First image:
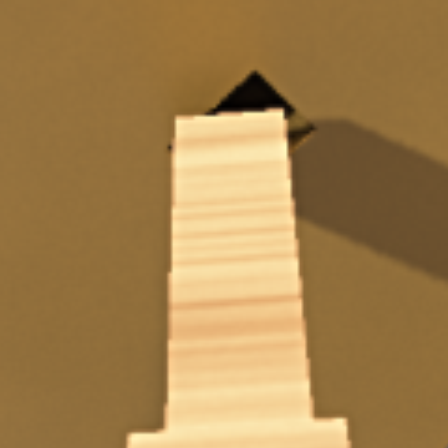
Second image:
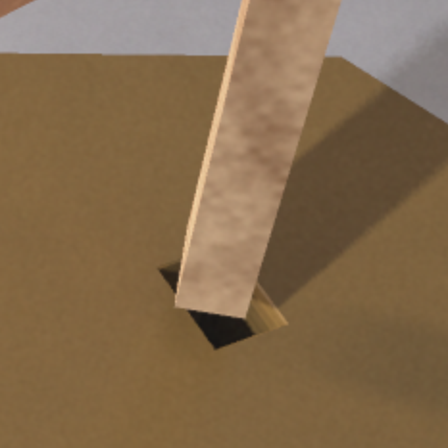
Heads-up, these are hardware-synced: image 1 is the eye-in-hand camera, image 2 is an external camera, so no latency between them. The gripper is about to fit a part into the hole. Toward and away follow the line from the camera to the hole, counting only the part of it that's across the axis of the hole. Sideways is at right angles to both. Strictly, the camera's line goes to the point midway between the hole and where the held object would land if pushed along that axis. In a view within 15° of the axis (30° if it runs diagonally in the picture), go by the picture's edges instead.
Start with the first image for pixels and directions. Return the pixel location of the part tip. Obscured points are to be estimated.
(232, 147)
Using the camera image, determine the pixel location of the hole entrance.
(241, 140)
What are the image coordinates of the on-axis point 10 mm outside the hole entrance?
(250, 188)
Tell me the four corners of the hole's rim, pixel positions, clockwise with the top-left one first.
(167, 149), (256, 72), (314, 130), (226, 204)
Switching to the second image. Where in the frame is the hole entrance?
(221, 295)
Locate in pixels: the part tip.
(215, 275)
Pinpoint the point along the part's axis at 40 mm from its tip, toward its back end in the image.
(282, 25)
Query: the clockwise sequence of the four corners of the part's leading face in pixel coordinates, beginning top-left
(189, 234), (251, 244), (241, 317), (177, 306)
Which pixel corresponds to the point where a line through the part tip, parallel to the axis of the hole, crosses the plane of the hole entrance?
(205, 300)
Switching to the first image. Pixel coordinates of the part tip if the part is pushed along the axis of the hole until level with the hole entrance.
(228, 126)
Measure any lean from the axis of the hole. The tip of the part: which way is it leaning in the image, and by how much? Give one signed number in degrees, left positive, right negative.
-4°
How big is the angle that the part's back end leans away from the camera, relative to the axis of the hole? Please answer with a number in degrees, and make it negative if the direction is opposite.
-4
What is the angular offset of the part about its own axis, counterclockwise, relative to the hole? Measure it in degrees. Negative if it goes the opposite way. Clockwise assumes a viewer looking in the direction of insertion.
-38
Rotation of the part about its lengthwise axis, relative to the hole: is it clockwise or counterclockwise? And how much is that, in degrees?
Clockwise, 38°
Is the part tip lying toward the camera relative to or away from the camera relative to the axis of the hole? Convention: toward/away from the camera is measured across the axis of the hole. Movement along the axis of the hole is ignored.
Toward
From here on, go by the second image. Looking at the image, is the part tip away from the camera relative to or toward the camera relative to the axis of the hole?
Toward
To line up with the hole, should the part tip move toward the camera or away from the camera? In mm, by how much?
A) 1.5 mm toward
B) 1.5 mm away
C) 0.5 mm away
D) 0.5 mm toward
B
